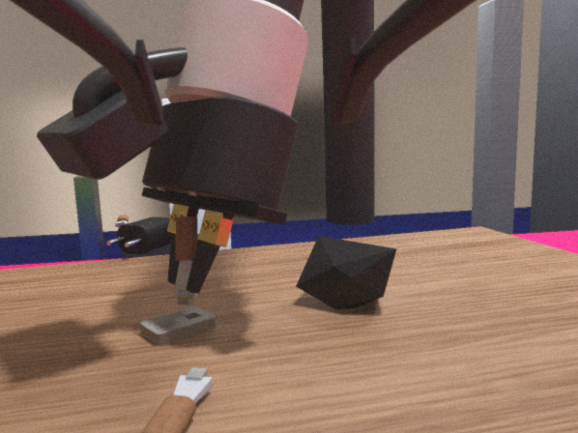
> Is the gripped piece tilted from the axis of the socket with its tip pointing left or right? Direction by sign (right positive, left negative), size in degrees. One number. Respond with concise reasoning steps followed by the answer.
Tip at (185, 304)
30 mm back along its center line: (186, 248)
If it were straight, that would be at (181, 250)
The difference has a component of 4.7 px right
At about 1.88 px/mm, that's 4.7 / 1.88 = 2.5 mm
Its top leans asin(2.5 / 30) = 5° that way, so its tip points left
So: -5
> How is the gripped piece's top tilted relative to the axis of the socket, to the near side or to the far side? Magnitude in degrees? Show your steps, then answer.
If it were straight, the gripped piece would be seen about 71° from end-on
It's seen about 85° from end-on
Its top leans 85 - 71 = 14° to the far side, so its tip points to the near side
So: Far side, 14°
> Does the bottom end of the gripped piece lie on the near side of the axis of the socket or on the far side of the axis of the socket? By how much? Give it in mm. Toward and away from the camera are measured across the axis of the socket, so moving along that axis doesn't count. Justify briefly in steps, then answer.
Tip at (185, 304), socket at (192, 315)
Gap along the axis ≈ 3.6 mm
Pushed straight in, it lands at (186, 310)
Its miss has a component of 5.2 px to the far side
Scale that way ≈ 0.66 px/mm
Offset = 5.2 / 0.66 = 7.9 mm
So: Far side, 7.9 mm
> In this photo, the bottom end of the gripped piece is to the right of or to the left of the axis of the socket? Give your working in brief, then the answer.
Tip at (185, 304), socket at (192, 315)
Gap along the axis ≈ 3.6 mm
Pushed straight in, it lands at (186, 310)
Its miss has a component of 5.8 px left
Scale that way ≈ 1.89 px/mm
Offset = 5.8 / 1.89 = 3.1 mm
So: Left
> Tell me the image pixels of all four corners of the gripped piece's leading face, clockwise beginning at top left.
(177, 304), (183, 303), (193, 304), (187, 305)
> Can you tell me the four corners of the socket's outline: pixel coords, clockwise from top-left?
(182, 315), (194, 312), (201, 315), (189, 319)
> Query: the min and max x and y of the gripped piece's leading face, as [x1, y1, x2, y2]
[177, 303, 193, 305]
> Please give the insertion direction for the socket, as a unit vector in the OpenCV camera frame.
[0.04, 0.98, 0.18]
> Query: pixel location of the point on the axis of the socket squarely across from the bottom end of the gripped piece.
(191, 309)
